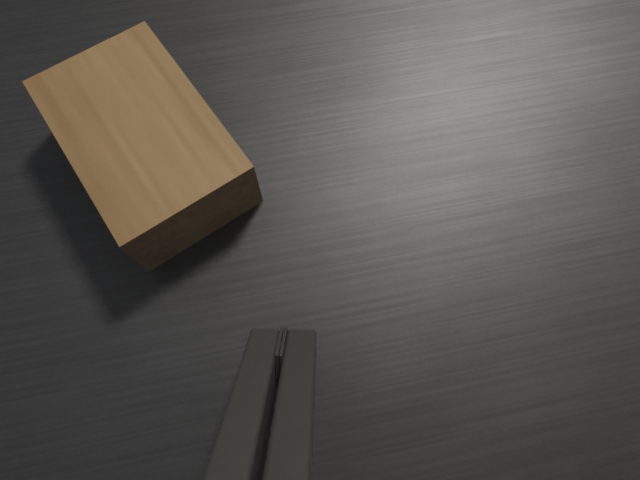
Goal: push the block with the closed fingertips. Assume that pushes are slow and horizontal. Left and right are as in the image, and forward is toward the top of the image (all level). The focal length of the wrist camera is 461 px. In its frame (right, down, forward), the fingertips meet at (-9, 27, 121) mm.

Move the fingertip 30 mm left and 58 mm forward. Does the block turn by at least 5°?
Yes.

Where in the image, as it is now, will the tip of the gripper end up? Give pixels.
(191, 153)

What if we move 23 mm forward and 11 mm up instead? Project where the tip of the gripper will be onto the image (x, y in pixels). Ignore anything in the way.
(281, 248)
